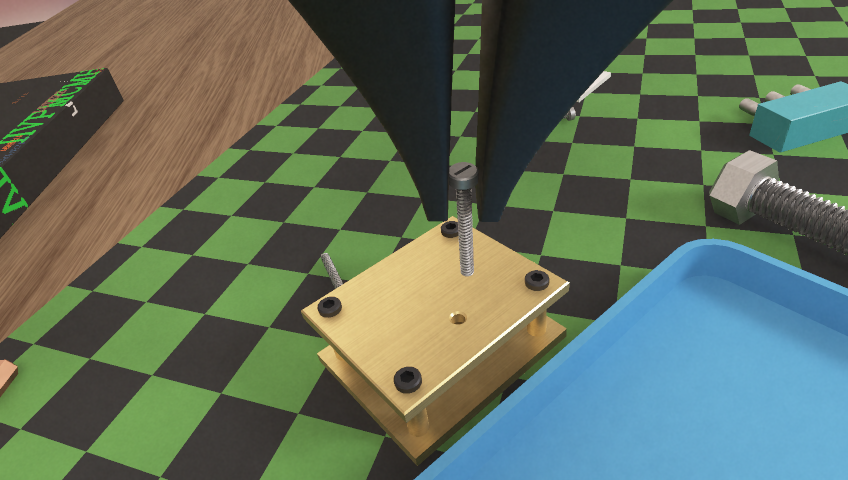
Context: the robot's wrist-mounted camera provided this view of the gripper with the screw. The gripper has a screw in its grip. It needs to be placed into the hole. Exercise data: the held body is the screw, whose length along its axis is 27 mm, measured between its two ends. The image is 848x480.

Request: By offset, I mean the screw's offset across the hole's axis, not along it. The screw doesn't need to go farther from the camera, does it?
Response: Yes, it does.
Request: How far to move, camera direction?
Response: 1.2 mm away from the camera.
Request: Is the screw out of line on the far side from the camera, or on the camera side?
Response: On the camera side, 1.2 mm.
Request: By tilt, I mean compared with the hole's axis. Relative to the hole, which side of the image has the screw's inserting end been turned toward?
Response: Left
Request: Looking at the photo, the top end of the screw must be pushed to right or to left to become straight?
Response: left
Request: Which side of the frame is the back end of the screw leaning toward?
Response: Right
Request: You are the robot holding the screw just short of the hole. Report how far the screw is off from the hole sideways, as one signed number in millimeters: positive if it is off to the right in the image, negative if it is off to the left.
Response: +3.1 mm
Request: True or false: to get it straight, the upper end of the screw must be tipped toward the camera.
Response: False
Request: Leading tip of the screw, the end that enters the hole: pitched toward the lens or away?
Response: Away
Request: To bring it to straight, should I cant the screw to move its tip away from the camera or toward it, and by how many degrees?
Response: Tip toward the camera, 4°
